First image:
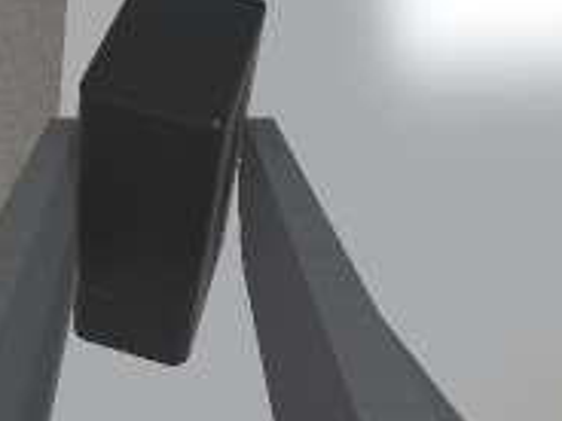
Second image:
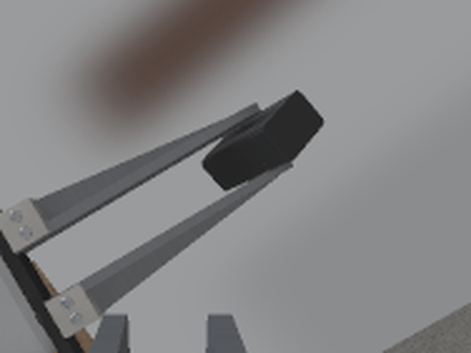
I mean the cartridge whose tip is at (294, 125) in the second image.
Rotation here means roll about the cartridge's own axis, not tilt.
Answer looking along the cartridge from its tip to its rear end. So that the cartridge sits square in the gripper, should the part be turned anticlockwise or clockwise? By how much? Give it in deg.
Clockwise, 16°
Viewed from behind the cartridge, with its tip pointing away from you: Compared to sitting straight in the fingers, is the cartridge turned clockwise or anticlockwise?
Clockwise
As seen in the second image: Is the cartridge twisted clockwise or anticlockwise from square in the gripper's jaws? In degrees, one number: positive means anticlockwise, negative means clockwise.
16
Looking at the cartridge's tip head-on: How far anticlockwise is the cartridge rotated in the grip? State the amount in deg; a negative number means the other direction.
16
